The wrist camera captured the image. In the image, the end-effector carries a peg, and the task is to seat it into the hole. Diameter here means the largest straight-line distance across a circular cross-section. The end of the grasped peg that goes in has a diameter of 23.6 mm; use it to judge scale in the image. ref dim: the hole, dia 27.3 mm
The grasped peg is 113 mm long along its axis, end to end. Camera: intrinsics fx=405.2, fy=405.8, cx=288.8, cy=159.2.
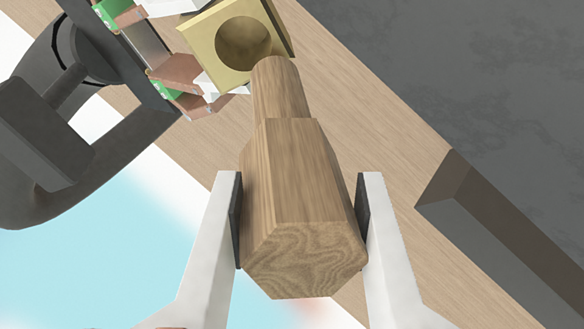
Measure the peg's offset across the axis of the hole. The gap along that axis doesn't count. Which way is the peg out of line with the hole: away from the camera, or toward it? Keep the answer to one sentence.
It is out of line away from the camera.

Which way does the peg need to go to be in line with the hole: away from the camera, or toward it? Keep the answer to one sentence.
It needs to go toward the camera.

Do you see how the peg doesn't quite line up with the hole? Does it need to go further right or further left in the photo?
It needs to go further left.
